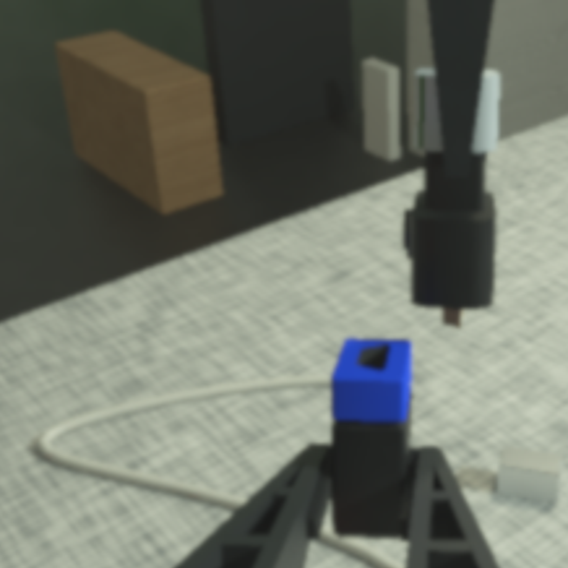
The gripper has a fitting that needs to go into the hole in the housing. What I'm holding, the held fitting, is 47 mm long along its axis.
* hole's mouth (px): (373, 356)
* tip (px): (451, 318)
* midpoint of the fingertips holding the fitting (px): (457, 165)
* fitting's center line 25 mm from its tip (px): (454, 190)
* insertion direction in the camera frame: [-0.02, 0.97, 0.24]
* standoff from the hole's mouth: 1 mm
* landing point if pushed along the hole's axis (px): (451, 323)
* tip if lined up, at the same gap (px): (373, 350)
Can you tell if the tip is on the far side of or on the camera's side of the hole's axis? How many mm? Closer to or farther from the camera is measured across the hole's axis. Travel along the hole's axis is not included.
far side, 20 mm
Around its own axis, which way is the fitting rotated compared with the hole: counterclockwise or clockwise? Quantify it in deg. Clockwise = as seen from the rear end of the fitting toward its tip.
0°
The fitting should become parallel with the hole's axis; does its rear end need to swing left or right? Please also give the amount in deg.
0°
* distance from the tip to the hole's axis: 25 mm
